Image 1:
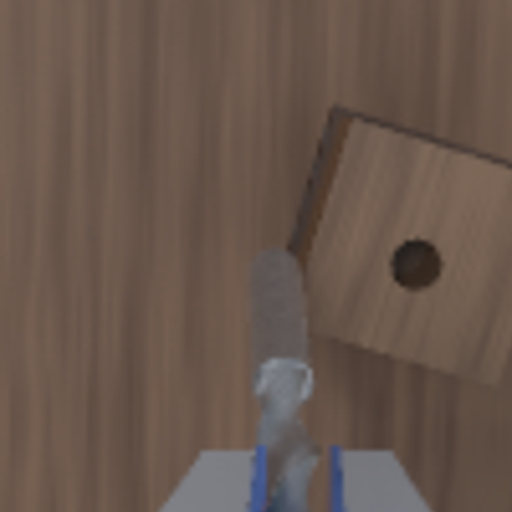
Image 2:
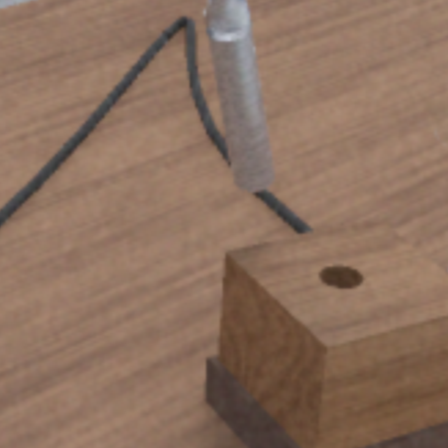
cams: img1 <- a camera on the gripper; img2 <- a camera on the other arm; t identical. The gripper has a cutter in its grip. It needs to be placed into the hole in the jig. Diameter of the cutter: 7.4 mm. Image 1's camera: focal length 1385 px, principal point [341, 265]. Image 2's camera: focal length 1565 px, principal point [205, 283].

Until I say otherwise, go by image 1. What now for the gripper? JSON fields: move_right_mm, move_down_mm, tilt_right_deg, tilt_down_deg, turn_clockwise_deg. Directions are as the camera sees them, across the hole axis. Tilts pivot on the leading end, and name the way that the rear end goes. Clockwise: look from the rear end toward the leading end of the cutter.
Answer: {"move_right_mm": 21.3, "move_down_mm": 0.6, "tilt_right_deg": 0, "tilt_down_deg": -17, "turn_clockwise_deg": 0}
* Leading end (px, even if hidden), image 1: [274, 270]
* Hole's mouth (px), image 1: [416, 265]
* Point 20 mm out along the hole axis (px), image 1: [435, 282]
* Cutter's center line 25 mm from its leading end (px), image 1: [280, 354]
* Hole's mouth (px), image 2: [341, 276]
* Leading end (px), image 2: [254, 181]
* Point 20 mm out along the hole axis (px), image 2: [353, 172]
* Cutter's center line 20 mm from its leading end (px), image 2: [239, 90]
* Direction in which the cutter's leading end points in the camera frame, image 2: [0.15, 0.71, 0.69]
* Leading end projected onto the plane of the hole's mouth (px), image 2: [251, 229]
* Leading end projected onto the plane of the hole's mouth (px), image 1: [272, 262]
